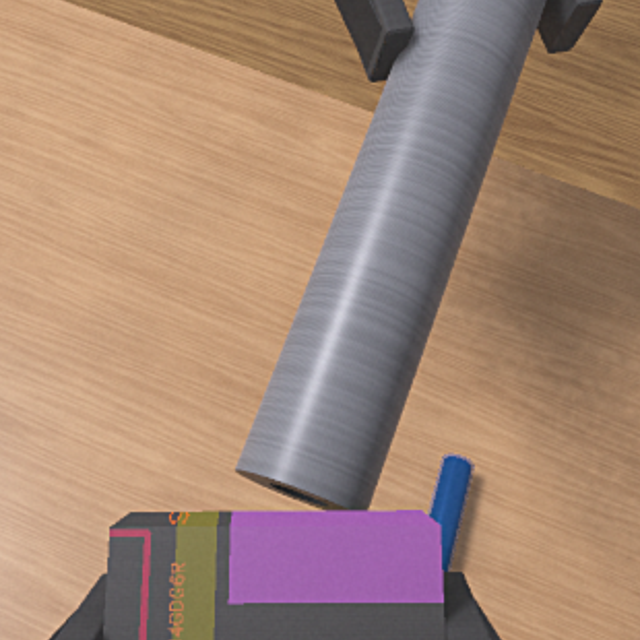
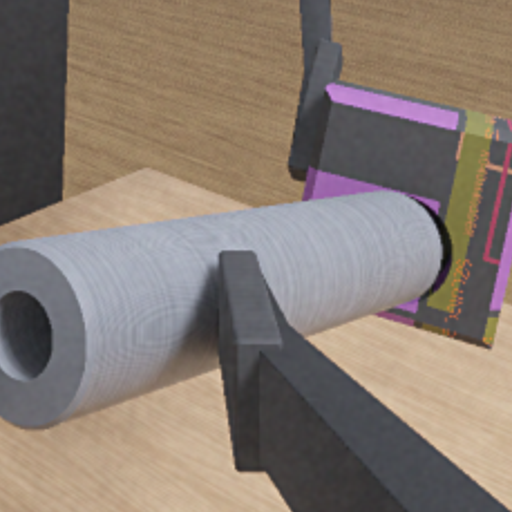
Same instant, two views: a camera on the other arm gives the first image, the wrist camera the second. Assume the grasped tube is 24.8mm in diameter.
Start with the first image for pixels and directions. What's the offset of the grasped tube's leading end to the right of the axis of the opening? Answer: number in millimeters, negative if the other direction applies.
+1
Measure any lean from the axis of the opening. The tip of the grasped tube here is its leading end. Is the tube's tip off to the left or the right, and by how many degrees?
The left, 20.5°
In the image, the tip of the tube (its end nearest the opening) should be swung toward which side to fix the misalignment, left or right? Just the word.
right
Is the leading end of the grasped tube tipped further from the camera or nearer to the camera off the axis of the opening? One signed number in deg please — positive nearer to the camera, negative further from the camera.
-2.1
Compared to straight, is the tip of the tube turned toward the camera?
No
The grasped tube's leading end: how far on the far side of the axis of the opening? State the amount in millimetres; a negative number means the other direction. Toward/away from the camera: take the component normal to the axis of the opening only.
-2
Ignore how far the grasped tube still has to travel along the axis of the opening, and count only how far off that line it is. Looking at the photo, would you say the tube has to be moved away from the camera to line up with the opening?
Yes
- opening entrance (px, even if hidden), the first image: (291, 530)
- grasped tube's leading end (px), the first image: (299, 495)
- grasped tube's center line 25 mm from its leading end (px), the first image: (346, 367)
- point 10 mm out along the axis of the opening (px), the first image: (291, 473)
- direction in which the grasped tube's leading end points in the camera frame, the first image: [-0.35, 0.90, -0.27]
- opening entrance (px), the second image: (394, 248)
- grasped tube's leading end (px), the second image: (387, 246)
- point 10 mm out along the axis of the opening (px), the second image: (391, 259)
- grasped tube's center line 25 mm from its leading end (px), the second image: (337, 258)
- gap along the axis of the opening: 6 mm
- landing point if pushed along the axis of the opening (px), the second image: (389, 240)
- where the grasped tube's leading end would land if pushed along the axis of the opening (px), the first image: (299, 529)
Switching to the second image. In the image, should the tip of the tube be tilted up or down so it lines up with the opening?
up
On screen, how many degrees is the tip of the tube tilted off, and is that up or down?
5.3°, down
